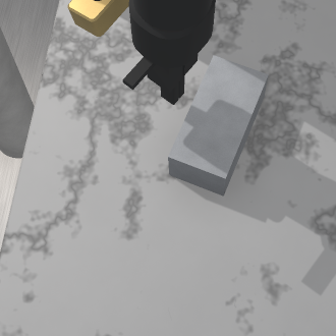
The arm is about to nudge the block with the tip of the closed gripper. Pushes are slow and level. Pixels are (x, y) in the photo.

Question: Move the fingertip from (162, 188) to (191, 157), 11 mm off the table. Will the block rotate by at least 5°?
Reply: No.
